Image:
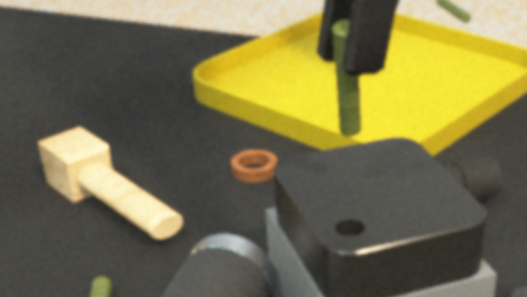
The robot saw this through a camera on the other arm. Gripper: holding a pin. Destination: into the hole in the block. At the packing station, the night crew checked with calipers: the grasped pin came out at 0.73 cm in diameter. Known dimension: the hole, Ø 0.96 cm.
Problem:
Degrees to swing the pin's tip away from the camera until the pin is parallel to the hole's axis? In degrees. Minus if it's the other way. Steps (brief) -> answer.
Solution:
If it were straight, the pin would be seen about 63° from end-on
It's seen about 48° from end-on
Its top leans 63 - 48 = 15° towards the camera, so its tip points away from the camera
Answer: -15
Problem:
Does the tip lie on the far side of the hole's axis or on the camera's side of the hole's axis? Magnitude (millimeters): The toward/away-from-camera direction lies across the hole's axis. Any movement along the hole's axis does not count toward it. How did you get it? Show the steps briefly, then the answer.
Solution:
Tip at (350, 130), hole at (350, 227)
Gap along the axis ≈ 21.1 mm
Pushed straight in, it lands at (350, 187)
Its miss has a component of 40.0 px away from the camera
Scale that way ≈ 1.65 px/mm
Offset = 40.0 / 1.65 = 24.2 mm
Answer: Far side, 24.2 mm
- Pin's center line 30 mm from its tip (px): (346, 52)
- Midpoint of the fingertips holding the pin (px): (349, 67)
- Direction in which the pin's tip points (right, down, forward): [0.02, 0.63, 0.78]
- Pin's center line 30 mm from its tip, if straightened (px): (350, 39)
